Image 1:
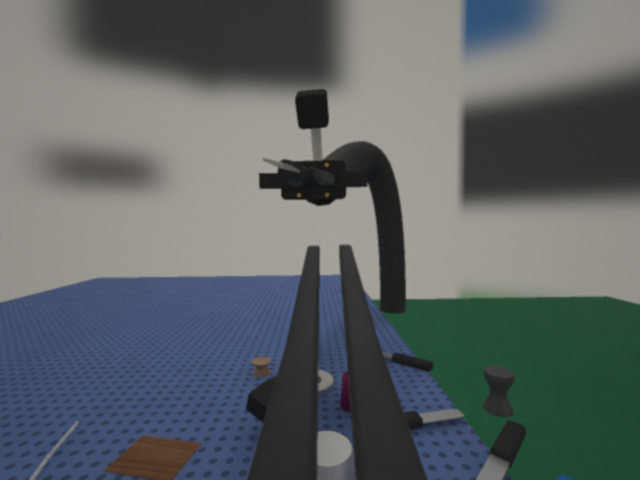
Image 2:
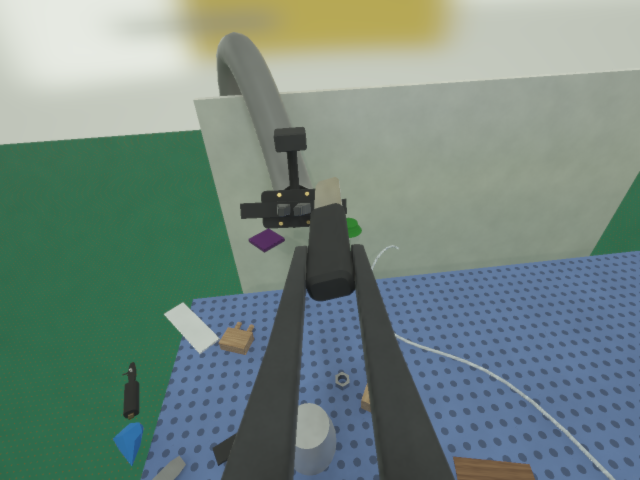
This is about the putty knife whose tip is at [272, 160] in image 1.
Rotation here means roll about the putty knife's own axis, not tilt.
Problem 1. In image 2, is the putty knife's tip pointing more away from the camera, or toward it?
Away

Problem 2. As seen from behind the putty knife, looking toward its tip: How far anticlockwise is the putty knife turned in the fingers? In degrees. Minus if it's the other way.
15
